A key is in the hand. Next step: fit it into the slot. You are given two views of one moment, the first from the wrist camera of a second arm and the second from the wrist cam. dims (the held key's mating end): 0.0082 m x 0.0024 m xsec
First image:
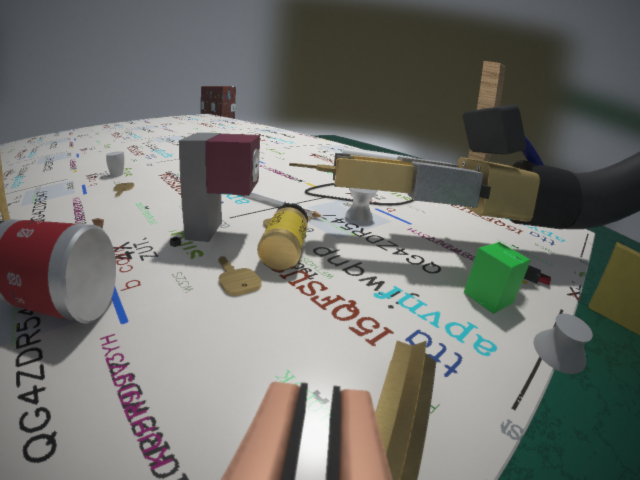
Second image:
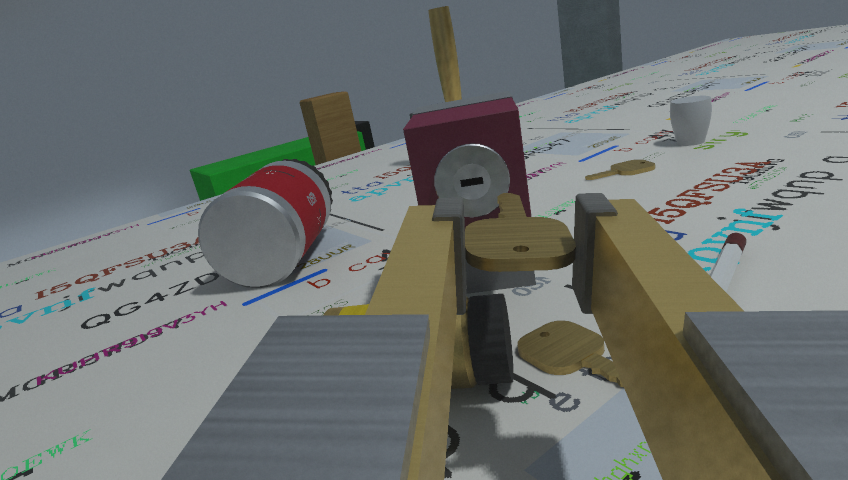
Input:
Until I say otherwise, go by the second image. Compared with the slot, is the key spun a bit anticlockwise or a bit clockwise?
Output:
clockwise
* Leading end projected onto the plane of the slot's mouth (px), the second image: [501, 175]
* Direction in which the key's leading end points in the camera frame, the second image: [0.06, -0.39, 0.92]
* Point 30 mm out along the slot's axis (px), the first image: [290, 167]
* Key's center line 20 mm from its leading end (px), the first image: [311, 166]
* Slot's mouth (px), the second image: [471, 181]

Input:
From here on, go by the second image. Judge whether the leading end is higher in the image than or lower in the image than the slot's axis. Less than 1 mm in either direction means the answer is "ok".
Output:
Higher
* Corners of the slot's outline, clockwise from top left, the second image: [460, 180], [482, 176], [483, 183], [461, 187]
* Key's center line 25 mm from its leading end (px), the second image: [512, 224]
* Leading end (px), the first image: [289, 164]

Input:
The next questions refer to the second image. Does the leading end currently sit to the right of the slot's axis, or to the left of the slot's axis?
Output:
Right
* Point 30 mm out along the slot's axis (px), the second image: [471, 205]
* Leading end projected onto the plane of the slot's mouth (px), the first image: [258, 162]

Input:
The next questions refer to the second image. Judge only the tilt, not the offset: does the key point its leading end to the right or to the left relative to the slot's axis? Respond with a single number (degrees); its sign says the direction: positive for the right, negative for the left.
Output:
-1
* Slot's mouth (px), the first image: [256, 165]
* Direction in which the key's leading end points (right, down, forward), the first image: [-0.99, -0.11, -0.06]
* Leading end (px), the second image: [505, 196]

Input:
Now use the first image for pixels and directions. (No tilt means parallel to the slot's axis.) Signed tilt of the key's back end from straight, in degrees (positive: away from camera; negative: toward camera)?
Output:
+2°
